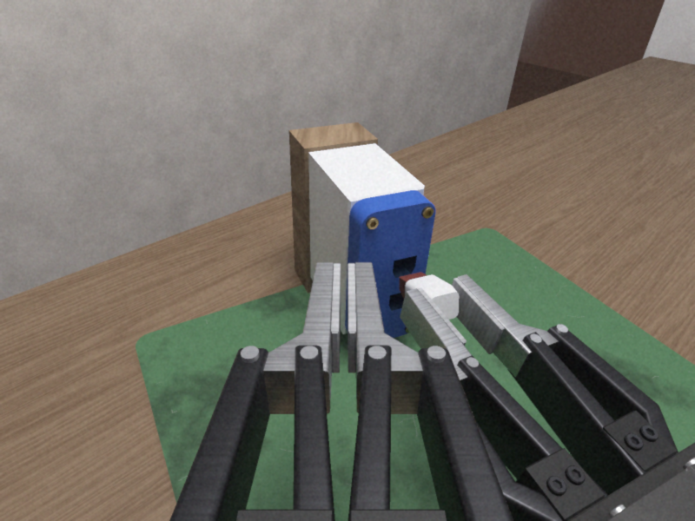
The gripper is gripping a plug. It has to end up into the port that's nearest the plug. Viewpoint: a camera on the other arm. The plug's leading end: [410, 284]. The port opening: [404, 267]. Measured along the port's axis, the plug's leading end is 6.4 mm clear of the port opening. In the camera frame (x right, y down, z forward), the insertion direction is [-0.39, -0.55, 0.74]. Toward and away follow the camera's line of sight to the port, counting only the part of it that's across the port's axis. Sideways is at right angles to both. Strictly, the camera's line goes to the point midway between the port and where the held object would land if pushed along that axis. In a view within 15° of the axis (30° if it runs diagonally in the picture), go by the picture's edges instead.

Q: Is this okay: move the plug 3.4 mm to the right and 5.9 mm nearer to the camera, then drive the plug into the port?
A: Not yet. Tilt the plug's back end 11° to the left and 13° further from the camera, pivoting on its leading end. Then make that move, and slide it straight in.
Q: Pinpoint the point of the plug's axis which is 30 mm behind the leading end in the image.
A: [443, 306]
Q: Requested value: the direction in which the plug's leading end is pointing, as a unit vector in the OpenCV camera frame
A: [-0.39, -0.29, 0.87]
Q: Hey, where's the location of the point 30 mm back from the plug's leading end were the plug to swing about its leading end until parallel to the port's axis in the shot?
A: [441, 323]
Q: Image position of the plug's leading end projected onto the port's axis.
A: [410, 274]
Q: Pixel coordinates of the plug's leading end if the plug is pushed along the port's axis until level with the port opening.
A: [404, 277]
